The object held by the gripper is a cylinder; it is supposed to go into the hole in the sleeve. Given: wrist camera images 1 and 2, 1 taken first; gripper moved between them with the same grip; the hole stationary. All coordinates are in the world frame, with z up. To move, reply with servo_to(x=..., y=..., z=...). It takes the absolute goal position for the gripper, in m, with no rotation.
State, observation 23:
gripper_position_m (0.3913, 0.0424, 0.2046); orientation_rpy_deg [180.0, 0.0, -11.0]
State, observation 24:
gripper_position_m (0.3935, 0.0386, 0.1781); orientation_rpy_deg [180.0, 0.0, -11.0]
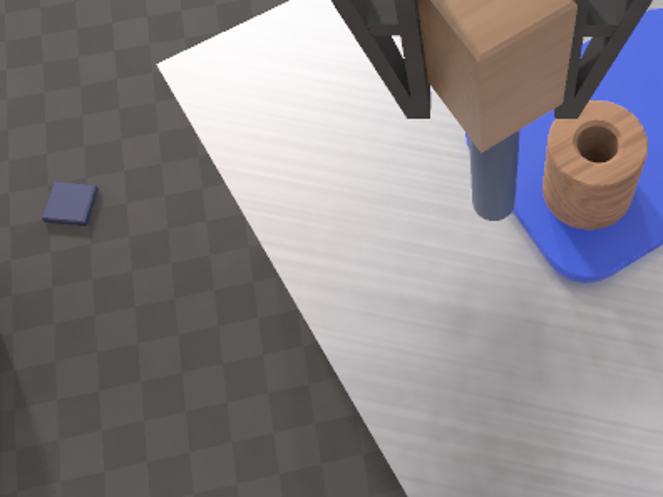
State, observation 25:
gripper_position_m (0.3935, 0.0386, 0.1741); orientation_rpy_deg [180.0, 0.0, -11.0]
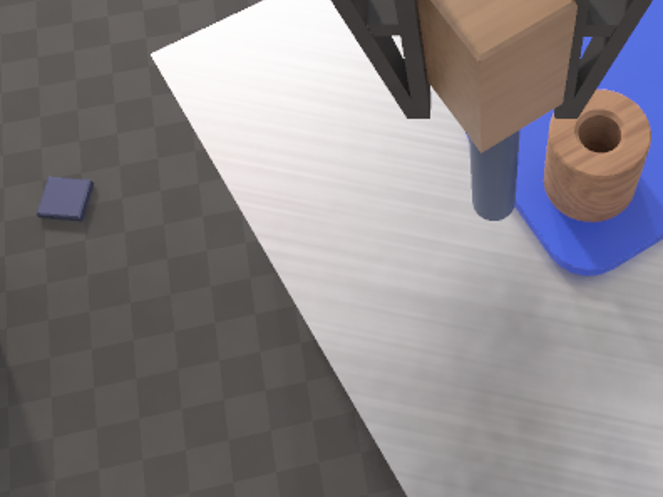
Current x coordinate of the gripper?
0.3935 m
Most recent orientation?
[180.0, 0.0, -11.0]
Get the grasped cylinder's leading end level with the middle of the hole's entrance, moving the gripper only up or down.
servo_to(x=0.3935, y=0.0386, z=0.1738)
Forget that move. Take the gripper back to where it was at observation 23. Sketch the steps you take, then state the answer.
Now at (0.3935, 0.0386, 0.1741)
Move by (-0.0022, 0.0038, 0.0305)
x: 0.3935 - 0.0022 = 0.3913
y: 0.0386 + 0.0038 = 0.0424
z: 0.1741 + 0.0305 = 0.2046
So: servo_to(x=0.3913, y=0.0424, z=0.2046)
